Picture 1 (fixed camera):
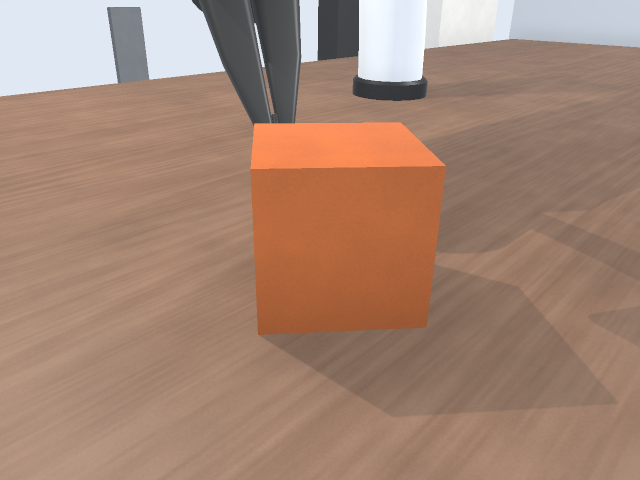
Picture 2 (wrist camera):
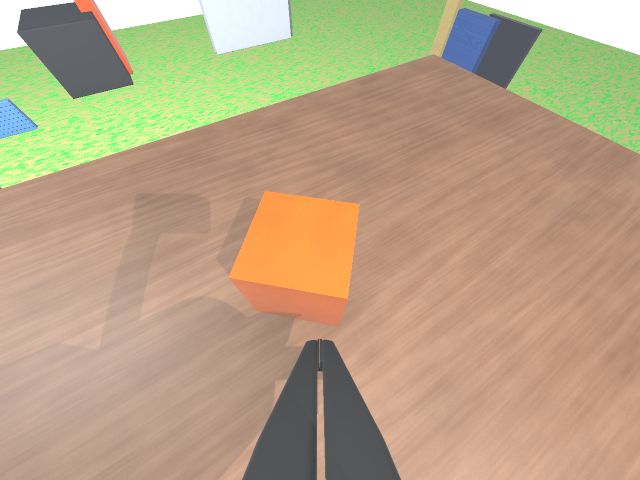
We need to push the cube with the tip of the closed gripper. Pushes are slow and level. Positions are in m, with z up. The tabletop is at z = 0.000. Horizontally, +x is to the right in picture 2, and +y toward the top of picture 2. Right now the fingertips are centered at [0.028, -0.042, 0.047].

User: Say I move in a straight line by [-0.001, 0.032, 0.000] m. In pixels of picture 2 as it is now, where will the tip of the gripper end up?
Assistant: [318, 282]

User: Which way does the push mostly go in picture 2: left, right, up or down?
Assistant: up

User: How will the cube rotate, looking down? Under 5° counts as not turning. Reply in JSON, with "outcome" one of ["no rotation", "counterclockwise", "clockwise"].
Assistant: {"outcome": "counterclockwise"}

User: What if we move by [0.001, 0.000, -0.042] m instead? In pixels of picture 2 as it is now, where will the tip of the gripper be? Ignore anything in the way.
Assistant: [321, 353]

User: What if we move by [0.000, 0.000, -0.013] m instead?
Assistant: [319, 347]

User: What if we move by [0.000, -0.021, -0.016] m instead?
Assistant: [319, 394]

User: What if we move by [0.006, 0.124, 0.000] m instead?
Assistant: [327, 171]

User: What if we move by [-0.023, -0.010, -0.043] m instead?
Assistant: [283, 371]

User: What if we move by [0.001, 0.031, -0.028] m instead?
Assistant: [320, 299]

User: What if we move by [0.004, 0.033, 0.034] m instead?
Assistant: [328, 252]

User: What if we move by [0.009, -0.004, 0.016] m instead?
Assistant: [340, 348]
